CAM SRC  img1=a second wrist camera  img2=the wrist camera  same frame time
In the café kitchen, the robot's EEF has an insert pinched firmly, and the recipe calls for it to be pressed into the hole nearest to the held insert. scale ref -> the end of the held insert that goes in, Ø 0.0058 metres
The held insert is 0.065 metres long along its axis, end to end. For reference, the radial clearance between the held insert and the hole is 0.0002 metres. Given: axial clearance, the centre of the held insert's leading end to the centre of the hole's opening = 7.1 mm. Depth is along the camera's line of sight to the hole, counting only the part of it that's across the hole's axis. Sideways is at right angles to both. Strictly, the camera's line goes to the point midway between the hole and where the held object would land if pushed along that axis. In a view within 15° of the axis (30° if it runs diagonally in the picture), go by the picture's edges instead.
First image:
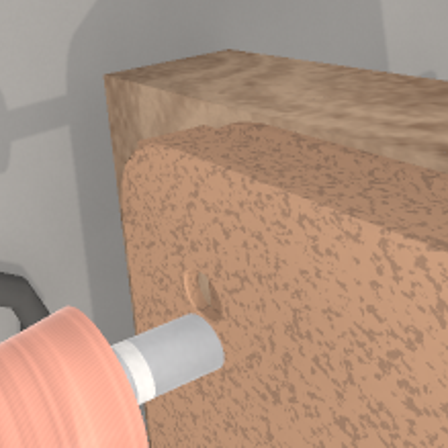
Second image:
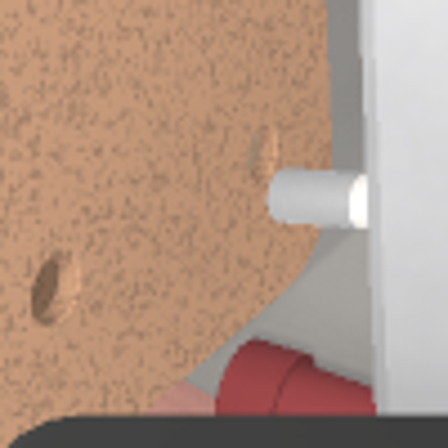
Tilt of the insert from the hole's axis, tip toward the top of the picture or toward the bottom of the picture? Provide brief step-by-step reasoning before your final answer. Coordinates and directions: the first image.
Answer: Tip at (205, 339)
20 mm back along its center line: (58, 403)
If it were straight, that would be at (56, 393)
The difference has a component of 10.2 px toward the bottom of the picture
At about 11.53 px/mm, that's 10.2 / 11.53 = 0.9 mm
Its back end leans asin(0.9 / 20) = 3° that way, so its tip points toward the top of the picture
Answer: Up
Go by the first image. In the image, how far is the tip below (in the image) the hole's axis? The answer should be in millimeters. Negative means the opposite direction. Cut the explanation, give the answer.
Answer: 4.3
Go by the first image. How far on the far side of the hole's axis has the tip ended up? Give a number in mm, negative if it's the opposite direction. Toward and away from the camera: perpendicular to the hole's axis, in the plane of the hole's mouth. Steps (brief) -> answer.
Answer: The first image: tip at (205, 339), hole at (202, 295)
The second image: tip at (281, 194), hole at (262, 153)
Let g be the gap along the axis, d the offset away from the first image's camera, and s the offset downward in the first image
s ≈ 4.3 mm
In the first image it looks 2.0 mm out along the axis: 0.83 g + 0.55 d - 0.01 s = 2.0
In the second image it looks 4.1 mm across the axis (down is positive): -0.88 d - 0.47 s = 4.1
Solving: g = 7.1 mm, d = -7.0 mm
Answer: -7.0
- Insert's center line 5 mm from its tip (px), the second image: (322, 198)
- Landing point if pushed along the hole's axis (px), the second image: (222, 187)
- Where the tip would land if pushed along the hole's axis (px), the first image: (252, 322)
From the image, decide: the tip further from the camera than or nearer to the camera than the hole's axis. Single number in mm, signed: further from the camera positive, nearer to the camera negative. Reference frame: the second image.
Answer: -7.1
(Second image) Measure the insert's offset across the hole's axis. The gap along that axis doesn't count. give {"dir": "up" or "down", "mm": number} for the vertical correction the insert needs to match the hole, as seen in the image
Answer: {"dir": "up", "mm": 4.3}
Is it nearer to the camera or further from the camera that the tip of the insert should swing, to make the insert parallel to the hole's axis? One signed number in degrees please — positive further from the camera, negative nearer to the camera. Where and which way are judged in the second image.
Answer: -1
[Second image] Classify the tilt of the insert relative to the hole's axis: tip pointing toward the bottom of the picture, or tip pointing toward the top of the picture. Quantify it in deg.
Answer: 3° down
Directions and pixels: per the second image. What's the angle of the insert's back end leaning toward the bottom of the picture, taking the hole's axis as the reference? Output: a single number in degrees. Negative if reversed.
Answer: -3
